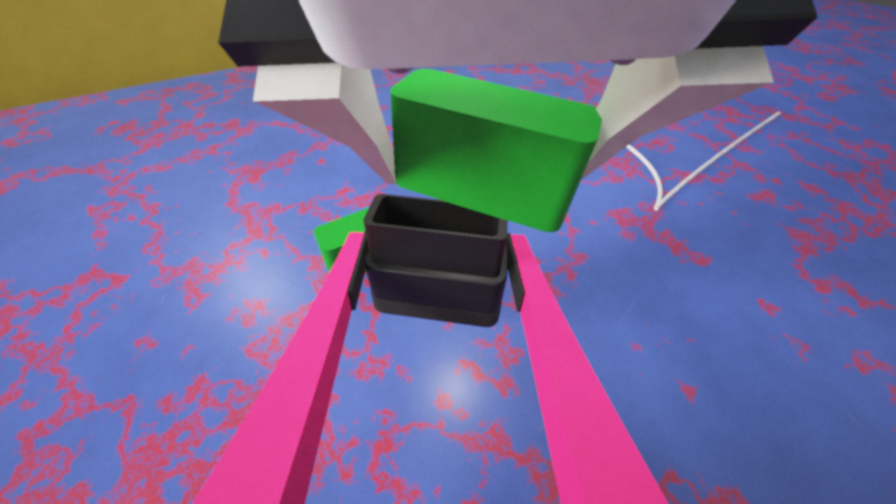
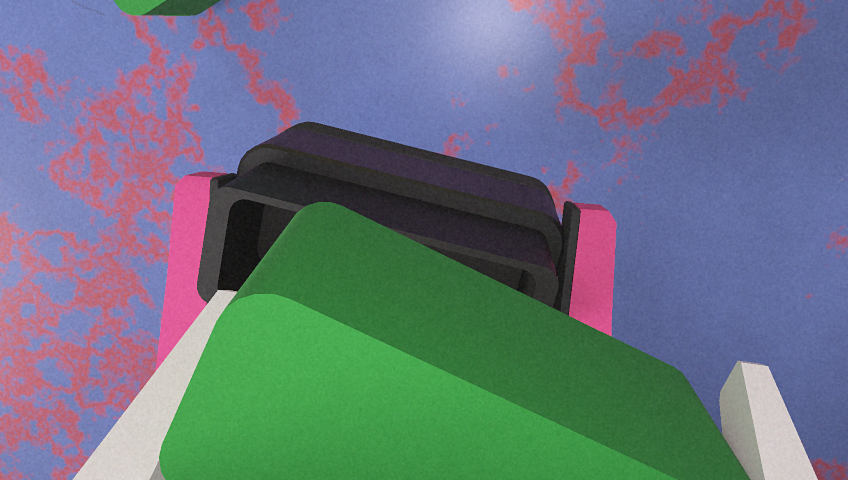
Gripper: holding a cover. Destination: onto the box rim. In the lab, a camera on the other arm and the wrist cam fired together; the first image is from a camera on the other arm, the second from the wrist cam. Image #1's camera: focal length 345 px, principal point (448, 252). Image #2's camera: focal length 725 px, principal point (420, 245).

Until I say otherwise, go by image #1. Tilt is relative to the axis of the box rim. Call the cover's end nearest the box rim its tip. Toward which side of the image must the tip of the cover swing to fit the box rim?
Right

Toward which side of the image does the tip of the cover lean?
Left

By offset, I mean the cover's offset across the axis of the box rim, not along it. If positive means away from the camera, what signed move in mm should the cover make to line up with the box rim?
+3 mm

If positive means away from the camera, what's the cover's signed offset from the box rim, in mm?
-3 mm

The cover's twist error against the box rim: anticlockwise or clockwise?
The twist error is clockwise.

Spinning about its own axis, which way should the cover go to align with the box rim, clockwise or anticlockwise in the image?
It should go anticlockwise.

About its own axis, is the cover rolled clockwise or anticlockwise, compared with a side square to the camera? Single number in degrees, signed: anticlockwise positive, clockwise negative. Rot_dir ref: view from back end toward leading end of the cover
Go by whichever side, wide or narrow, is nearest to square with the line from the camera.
-12

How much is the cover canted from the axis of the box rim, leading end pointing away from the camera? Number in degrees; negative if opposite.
1

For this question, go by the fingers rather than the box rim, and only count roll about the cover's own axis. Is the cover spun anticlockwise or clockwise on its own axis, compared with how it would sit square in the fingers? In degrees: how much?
clockwise, 22°

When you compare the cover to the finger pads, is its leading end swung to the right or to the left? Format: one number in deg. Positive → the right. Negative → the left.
-6
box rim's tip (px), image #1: (437, 215)
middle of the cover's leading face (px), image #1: (481, 189)
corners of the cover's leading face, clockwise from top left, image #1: (419, 152), (569, 194), (558, 237), (389, 184)
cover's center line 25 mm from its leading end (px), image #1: (493, 114)
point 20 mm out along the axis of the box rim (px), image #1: (436, 165)
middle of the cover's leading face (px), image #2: (469, 360)
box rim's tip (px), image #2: (373, 286)
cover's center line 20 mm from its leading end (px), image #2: (474, 454)
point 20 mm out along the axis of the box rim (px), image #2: (346, 345)
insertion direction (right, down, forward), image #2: [0.09, -0.28, 0.95]
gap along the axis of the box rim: 13 mm
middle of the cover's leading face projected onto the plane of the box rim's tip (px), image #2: (472, 319)
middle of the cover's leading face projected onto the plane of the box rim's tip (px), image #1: (477, 221)
